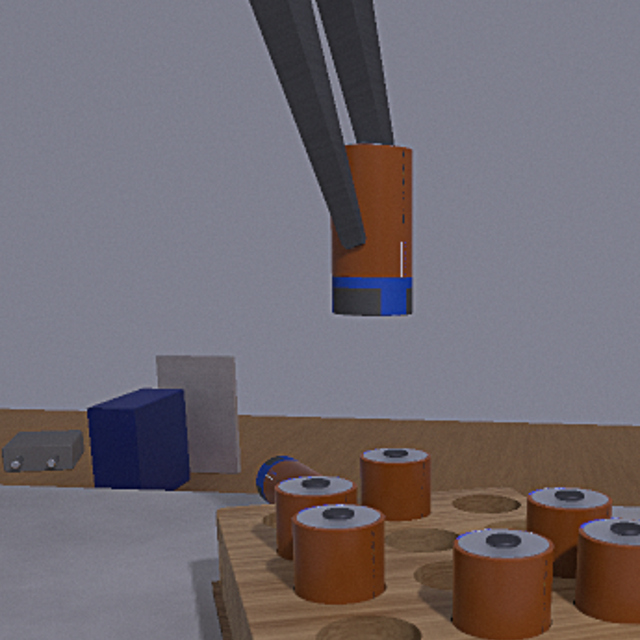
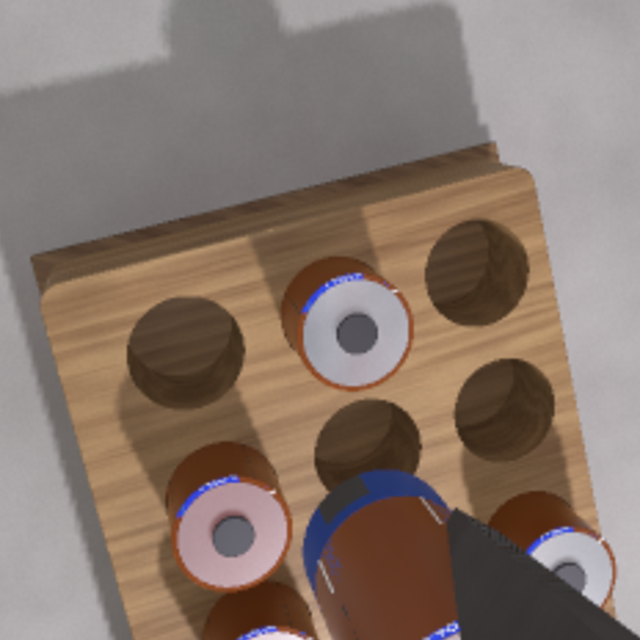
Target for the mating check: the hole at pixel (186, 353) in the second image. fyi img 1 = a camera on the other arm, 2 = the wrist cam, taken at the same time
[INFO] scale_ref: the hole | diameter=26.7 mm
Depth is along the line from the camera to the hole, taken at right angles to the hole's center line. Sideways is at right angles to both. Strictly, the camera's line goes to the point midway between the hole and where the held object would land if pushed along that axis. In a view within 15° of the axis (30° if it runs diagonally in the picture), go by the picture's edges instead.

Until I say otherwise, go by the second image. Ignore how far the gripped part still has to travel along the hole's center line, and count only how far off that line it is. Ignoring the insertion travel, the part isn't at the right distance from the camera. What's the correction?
Bring it closer to the camera.
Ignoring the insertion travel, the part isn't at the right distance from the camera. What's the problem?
It's too far from the camera.
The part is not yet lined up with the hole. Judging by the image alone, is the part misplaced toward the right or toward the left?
Toward the right
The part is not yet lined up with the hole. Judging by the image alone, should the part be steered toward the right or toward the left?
Toward the left
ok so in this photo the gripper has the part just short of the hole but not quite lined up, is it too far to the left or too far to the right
too far to the right
